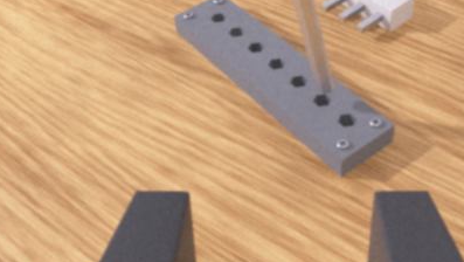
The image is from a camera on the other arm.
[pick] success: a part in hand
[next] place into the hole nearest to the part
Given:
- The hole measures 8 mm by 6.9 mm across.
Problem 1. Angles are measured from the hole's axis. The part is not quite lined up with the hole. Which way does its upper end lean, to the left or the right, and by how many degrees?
To the left, 9°
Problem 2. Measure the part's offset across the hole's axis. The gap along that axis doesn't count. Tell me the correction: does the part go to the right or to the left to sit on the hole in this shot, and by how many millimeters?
To the left, 1.5 millimeters
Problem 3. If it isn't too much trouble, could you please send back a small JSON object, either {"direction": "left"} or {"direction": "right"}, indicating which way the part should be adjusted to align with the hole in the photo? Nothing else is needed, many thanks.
{"direction": "left"}
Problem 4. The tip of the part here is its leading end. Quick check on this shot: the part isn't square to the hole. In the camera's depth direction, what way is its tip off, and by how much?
Away from the camera, 6°
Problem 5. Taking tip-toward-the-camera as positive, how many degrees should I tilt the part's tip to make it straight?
6 degrees
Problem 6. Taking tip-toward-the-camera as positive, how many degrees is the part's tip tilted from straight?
-6 degrees
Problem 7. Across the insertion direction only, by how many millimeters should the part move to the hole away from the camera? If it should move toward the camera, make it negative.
+1.7 mm
